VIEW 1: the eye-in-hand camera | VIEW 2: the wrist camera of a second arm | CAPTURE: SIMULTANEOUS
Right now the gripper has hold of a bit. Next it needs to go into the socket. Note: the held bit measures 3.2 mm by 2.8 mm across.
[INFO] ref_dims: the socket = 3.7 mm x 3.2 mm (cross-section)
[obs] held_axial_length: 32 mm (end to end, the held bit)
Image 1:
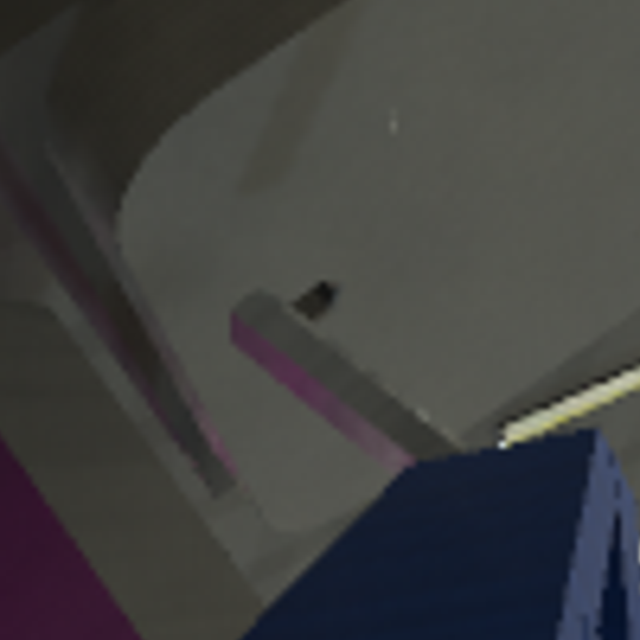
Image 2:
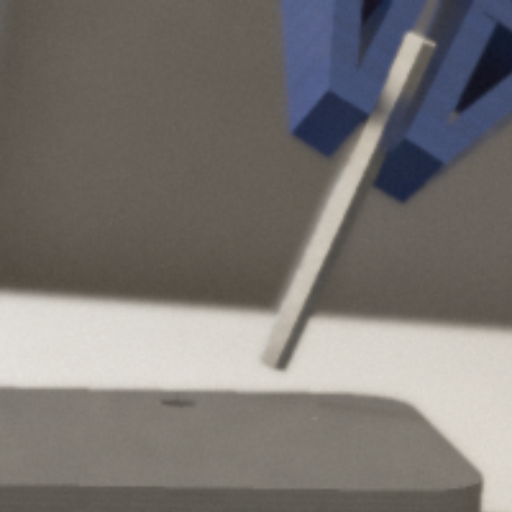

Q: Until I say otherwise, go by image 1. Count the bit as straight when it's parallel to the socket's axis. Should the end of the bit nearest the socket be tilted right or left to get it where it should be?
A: right

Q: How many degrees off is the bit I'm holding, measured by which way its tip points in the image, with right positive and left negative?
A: -10°

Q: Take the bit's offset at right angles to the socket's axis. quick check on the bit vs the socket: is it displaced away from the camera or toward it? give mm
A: toward the camera, 9.3 mm

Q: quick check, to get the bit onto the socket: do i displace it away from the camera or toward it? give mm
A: away from the camera, 9.3 mm

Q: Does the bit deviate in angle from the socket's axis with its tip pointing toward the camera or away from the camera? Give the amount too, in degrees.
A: 20 degrees away

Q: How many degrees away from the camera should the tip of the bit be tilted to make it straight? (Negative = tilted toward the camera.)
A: -20°
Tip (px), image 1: (252, 317)
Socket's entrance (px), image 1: (311, 307)
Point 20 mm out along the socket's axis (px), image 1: (537, 604)
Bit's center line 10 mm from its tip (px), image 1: (376, 416)
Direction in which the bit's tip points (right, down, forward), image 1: [-0.59, -0.56, 0.58]
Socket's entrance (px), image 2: (179, 402)
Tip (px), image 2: (271, 365)
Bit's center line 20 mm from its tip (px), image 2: (361, 168)
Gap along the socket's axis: 3.0 mm
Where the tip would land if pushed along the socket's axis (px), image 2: (270, 397)
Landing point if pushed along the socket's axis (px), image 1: (218, 271)

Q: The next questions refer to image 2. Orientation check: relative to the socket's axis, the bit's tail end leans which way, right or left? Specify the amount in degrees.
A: 21 degrees right

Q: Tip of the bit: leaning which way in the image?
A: Left

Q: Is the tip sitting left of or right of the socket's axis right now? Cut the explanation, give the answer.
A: Right

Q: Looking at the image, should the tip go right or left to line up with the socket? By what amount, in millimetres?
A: 8.5 mm left
